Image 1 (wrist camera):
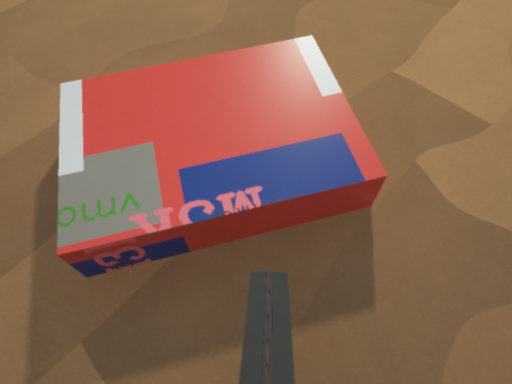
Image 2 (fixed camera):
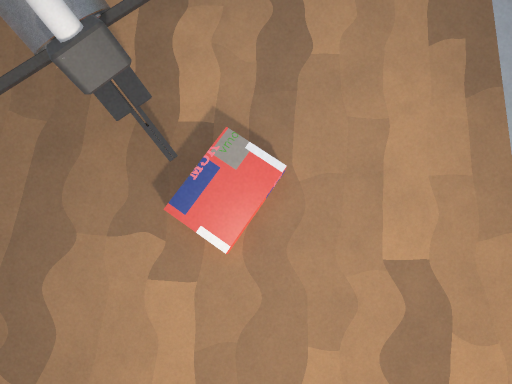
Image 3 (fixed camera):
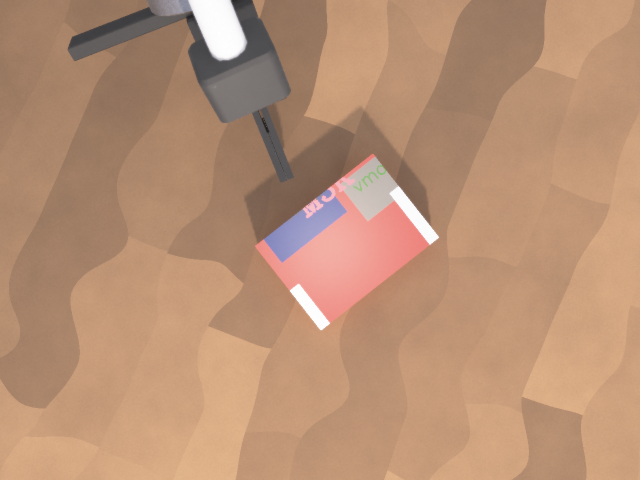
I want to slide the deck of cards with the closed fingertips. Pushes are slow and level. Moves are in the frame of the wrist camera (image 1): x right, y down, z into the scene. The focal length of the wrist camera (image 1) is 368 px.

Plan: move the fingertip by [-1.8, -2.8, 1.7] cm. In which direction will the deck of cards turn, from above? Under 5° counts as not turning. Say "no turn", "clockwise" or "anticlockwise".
clockwise
